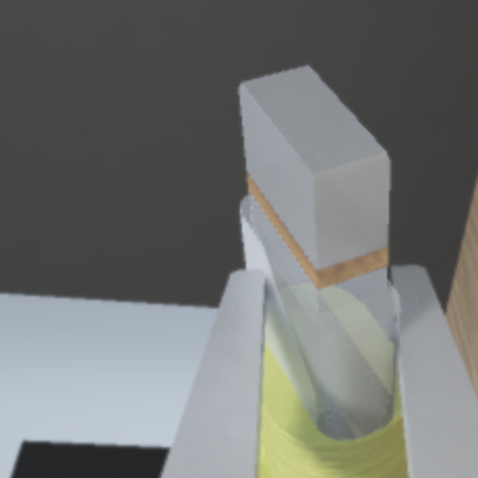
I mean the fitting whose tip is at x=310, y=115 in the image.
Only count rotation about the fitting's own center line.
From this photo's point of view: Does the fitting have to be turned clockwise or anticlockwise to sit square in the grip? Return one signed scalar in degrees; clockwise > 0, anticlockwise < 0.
25
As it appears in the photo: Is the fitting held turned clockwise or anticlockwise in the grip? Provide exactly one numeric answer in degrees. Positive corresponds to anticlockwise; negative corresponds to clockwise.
25
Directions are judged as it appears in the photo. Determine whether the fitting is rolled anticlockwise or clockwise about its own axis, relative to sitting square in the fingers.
anticlockwise
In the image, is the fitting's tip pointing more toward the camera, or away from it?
toward
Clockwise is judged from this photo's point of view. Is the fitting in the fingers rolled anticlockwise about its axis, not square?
yes
